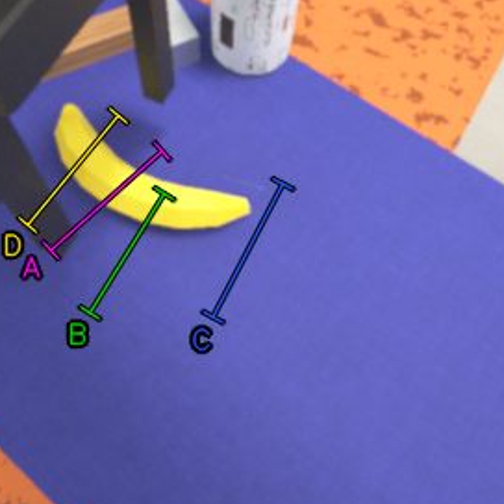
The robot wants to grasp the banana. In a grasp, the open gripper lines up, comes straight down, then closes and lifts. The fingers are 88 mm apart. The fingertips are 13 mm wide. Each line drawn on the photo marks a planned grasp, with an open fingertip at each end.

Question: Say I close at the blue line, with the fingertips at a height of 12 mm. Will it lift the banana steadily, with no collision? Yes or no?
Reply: No
